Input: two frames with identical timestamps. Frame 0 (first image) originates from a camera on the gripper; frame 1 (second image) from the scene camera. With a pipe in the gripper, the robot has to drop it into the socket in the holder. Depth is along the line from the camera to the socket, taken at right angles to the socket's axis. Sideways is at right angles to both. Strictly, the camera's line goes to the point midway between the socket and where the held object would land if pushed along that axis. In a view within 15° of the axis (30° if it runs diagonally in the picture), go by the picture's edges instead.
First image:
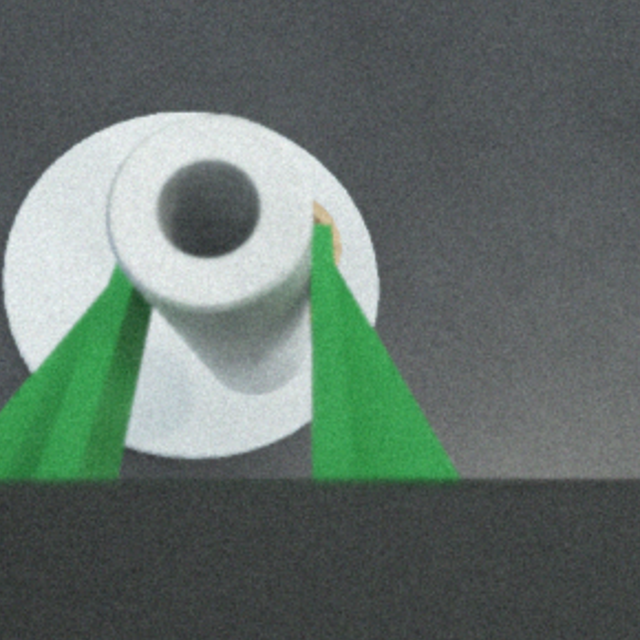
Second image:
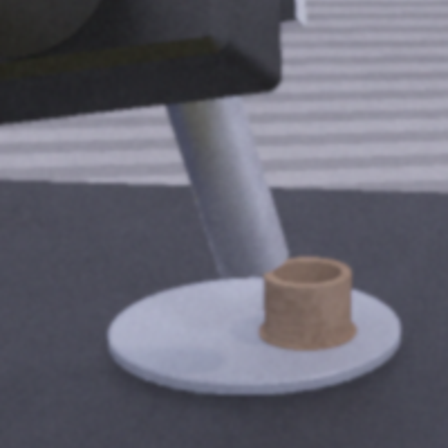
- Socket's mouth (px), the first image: [283, 241]
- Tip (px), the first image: [255, 341]
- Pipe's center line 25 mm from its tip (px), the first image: [248, 321]
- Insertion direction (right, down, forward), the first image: [-0.20, 0.46, 0.86]
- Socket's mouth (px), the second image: [307, 272]
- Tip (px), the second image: [253, 261]
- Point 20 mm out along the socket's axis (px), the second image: [306, 218]
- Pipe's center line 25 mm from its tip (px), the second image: [232, 195]
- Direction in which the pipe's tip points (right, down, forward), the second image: [0.16, 0.86, 0.49]
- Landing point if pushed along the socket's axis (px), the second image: [254, 301]
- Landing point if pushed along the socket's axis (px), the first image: [246, 360]
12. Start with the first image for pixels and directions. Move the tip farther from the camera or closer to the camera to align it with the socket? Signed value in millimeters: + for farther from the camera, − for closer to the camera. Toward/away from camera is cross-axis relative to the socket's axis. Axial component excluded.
33.2
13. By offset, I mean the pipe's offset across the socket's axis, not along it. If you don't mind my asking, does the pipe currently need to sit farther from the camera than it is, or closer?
farther
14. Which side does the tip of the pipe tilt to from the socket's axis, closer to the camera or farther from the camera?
Farther
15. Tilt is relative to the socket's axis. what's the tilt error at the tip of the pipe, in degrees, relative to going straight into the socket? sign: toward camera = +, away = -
-14°
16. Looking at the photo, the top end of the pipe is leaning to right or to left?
left
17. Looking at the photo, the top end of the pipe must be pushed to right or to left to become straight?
right
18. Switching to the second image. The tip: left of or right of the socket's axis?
Left
